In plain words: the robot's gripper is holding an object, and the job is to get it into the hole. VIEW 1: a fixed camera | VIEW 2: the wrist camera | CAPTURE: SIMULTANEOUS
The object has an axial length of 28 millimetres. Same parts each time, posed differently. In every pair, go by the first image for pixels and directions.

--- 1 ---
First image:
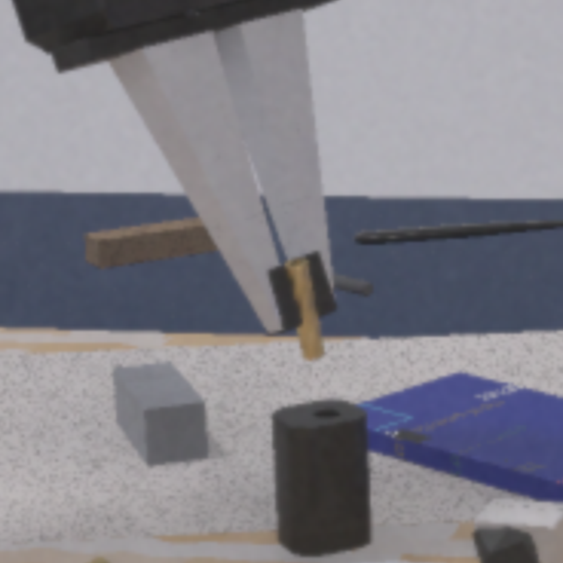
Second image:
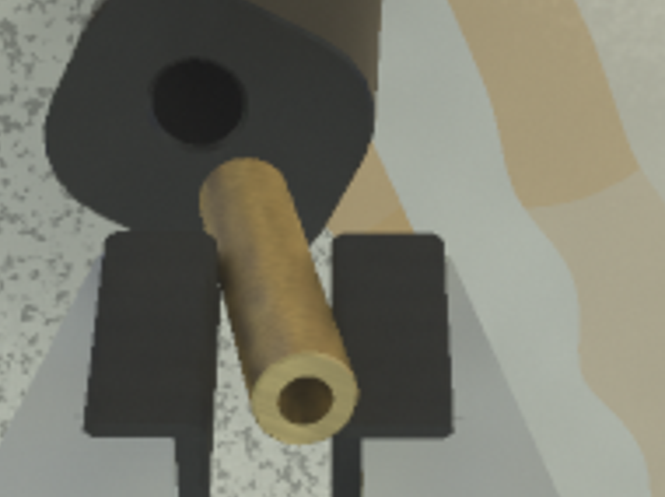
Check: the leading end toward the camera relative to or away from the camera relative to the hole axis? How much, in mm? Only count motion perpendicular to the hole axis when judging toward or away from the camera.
toward, 4 mm
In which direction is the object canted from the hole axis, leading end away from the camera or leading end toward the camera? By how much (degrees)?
away, 9°
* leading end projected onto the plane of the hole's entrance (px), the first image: (316, 418)

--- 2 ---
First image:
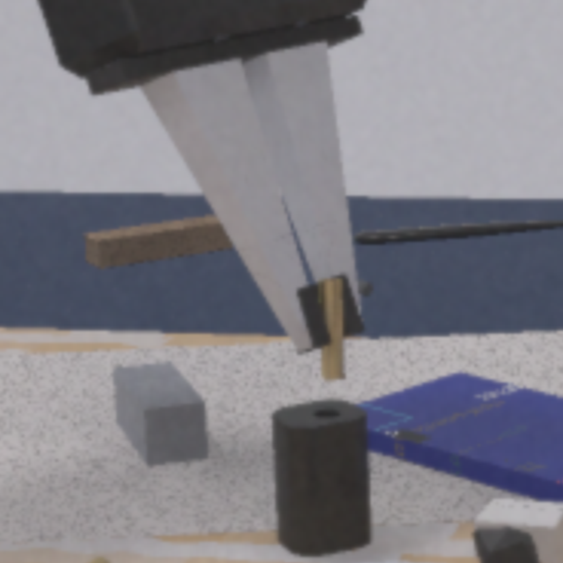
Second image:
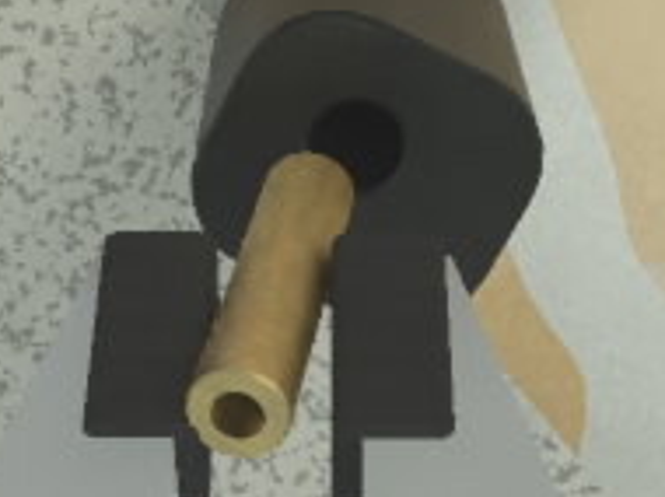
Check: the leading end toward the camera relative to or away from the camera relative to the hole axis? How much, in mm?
away, 3 mm
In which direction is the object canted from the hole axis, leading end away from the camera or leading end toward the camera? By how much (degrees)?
toward, 11°
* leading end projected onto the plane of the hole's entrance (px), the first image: (335, 410)

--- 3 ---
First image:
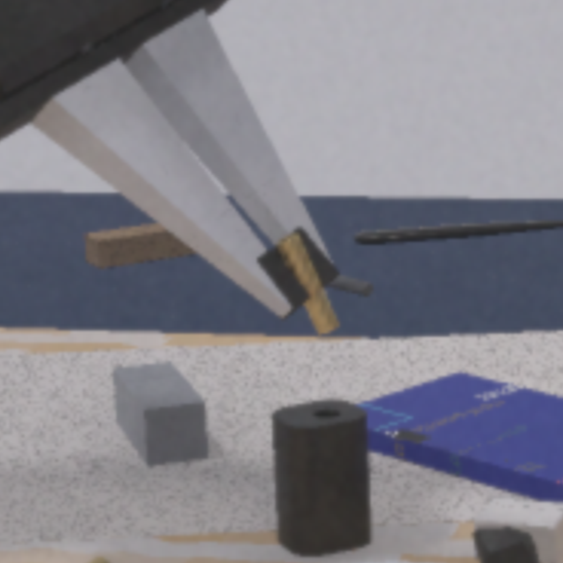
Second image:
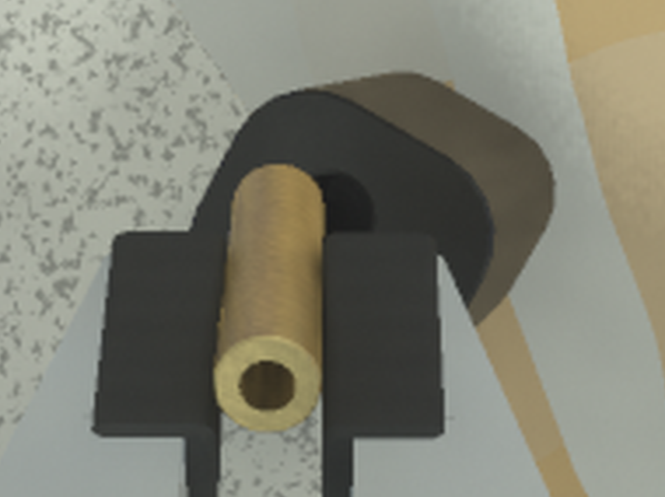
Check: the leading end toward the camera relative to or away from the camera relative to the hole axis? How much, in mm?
toward, 4 mm
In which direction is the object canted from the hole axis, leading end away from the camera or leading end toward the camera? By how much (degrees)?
away, 2°
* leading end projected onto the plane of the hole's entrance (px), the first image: (332, 417)
